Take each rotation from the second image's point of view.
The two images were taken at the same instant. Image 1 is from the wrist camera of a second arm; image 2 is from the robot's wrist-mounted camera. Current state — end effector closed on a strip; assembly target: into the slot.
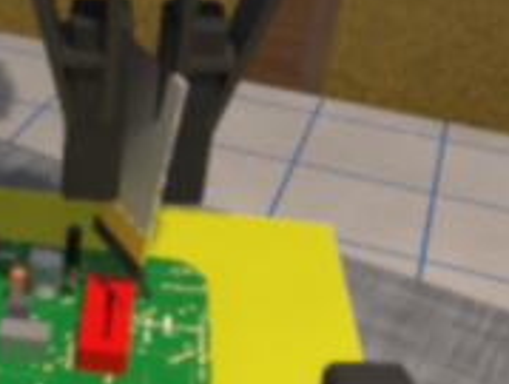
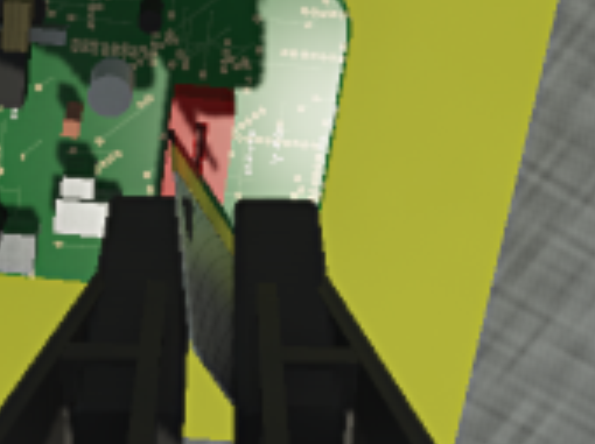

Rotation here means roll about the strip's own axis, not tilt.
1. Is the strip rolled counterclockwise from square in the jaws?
yes
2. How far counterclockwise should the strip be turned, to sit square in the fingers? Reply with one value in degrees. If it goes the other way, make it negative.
-29
